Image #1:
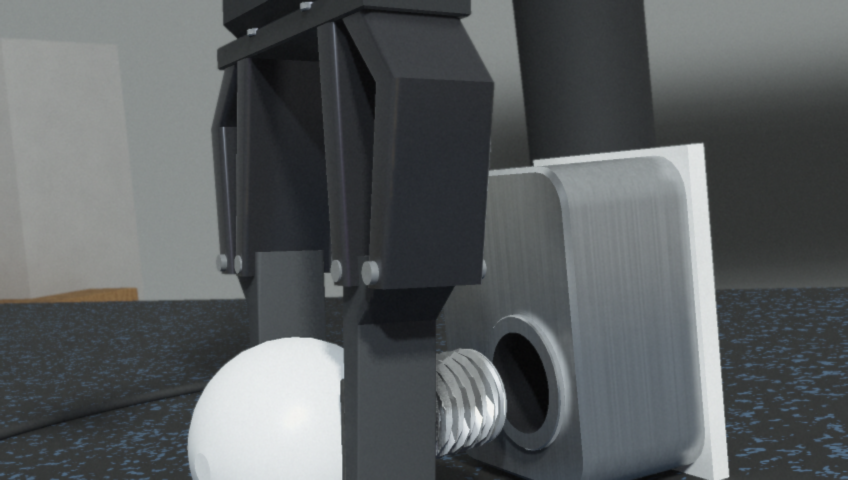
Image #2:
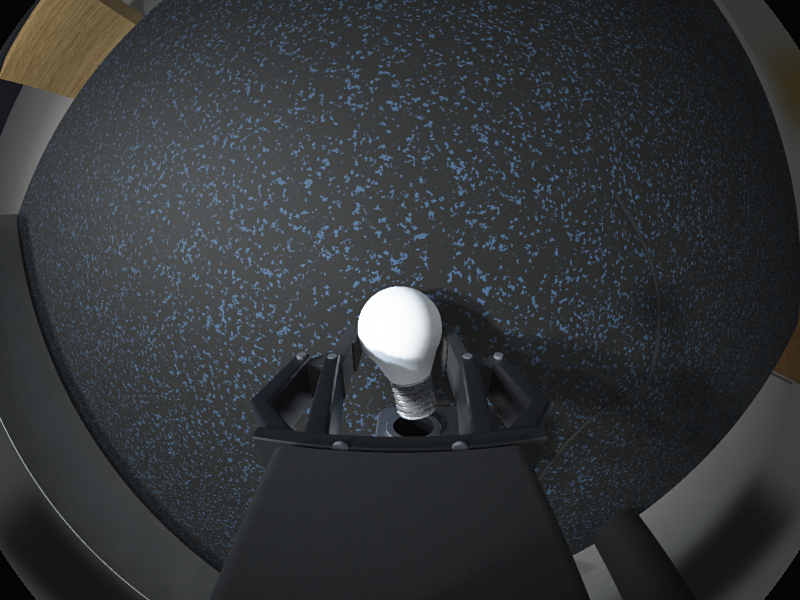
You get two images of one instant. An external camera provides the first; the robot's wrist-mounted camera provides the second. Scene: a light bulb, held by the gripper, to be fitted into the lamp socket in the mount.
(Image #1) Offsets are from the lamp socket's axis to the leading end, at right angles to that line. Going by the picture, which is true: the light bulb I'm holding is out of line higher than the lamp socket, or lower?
lower
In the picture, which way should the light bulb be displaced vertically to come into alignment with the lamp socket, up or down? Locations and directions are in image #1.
Up
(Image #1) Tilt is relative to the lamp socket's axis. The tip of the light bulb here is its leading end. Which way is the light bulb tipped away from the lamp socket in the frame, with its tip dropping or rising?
rising
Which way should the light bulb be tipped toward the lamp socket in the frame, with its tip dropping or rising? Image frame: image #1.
dropping
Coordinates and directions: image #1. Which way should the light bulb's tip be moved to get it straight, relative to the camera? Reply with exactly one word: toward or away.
toward
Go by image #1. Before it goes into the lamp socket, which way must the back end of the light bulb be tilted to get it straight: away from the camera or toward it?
The back end must be tilted 11° away from the camera.
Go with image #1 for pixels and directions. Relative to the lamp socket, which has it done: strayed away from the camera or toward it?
away
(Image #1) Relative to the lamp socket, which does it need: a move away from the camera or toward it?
toward
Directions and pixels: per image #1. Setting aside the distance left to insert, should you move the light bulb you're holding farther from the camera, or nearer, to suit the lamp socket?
Nearer
